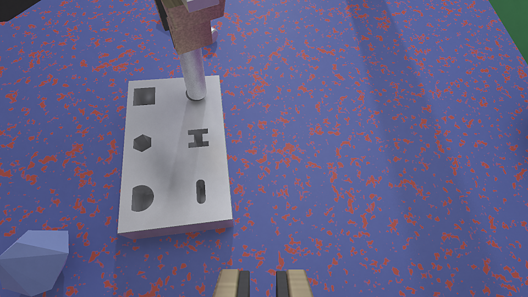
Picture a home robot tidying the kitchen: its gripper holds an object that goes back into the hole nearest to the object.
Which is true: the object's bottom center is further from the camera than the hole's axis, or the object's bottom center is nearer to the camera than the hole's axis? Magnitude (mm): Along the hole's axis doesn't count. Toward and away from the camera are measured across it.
3.4 mm nearer
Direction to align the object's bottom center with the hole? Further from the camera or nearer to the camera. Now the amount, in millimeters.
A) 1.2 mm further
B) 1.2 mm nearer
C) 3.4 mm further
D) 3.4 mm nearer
C
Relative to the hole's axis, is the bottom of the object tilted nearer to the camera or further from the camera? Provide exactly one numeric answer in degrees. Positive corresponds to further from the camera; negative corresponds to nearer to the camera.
1
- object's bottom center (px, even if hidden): (197, 92)
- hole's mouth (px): (196, 92)
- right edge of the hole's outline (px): (206, 90)
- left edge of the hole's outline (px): (185, 94)
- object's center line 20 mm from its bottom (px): (194, 77)
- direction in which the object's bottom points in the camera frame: [-0.10, 0.42, 0.90]
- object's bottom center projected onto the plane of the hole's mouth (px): (197, 95)
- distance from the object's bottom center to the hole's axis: 3.6 mm
